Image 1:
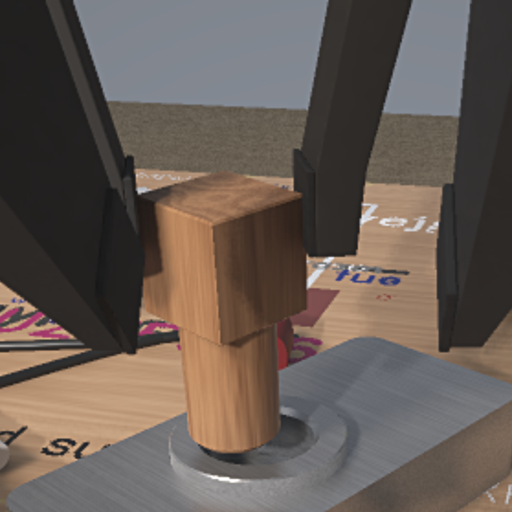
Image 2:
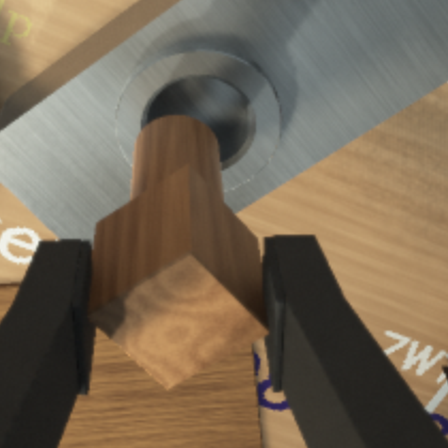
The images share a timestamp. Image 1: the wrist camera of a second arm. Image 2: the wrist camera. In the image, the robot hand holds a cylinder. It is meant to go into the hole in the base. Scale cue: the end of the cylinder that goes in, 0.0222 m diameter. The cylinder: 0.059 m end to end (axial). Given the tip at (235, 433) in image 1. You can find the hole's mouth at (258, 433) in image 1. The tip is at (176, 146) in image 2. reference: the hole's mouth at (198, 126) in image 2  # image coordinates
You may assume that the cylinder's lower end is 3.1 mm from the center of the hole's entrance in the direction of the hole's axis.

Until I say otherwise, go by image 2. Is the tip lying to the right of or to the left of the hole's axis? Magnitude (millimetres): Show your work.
Tip at (176, 146), hole at (198, 126)
Gap along the axis ≈ 3.1 mm
Pushed straight in, it lands at (176, 140)
Its miss has a component of 22.7 px to the left
Scale that way ≈ 3.74 px/mm
Offset = 22.7 / 3.74 = 6.1 mm
Answer: left, 6.1 mm
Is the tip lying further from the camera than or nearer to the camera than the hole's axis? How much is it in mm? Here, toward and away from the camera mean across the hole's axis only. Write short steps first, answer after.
Image 2: tip at (176, 146), hole at (198, 126)
Image 1: tip at (235, 433), hole at (258, 433)
Let g be the gap along the axis, d the offset away from image 2's camera, and s the offset to the right in image 2
s ≈ -6.1 mm
In image 2 it looks 5.0 mm out along the axis: 0.5 g + 0.86 d + 0.03 s = 5.0
In image 1 it looks 0.4 mm out along the axis: 0.87 g - 0.48 d + 0.04 s = 0.4
Solving: g = 3.1 mm, d = 4.2 mm
Answer: further, 4.2 mm
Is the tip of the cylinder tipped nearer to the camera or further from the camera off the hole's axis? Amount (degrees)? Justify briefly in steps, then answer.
If it were straight, the cylinder would be seen about 32° from end-on
It's seen about 34° from end-on
Its tail end leans 34 - 32 = 2° further from the camera, so its tip points nearer to the camera
Answer: nearer, 2 degrees
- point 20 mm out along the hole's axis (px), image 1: (254, 360)
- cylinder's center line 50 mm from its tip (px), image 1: (221, 236)
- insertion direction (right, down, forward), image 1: [0.01, 0.87, 0.49]
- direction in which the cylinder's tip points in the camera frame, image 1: [-0.01, 0.85, 0.53]
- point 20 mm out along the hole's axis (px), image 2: (201, 168)
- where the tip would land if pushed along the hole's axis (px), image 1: (235, 444)
